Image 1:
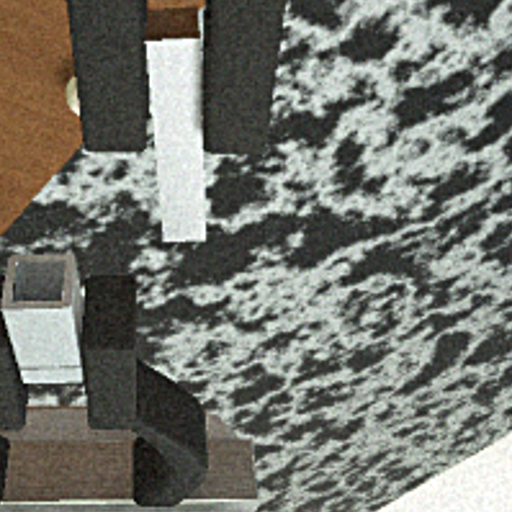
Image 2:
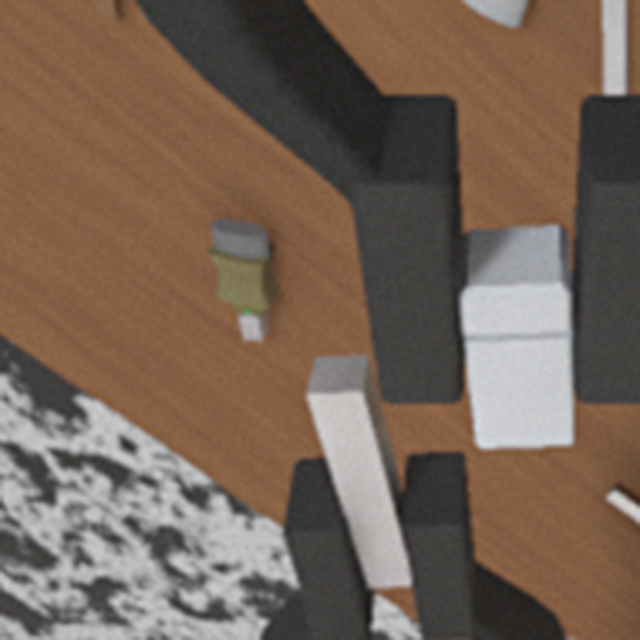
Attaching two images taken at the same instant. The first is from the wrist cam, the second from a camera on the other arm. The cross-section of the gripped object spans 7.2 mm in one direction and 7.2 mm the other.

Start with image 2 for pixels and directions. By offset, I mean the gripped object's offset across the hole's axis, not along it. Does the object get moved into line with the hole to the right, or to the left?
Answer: right
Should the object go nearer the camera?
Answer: Yes
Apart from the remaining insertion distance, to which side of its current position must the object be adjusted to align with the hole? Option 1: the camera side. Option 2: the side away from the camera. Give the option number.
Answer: 1
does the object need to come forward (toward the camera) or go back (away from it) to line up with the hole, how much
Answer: forward, 14 mm
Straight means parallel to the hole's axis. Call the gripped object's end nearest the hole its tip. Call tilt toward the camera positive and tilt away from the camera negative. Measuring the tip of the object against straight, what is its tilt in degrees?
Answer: -3°
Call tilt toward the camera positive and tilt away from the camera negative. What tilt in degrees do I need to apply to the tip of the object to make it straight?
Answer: +3°
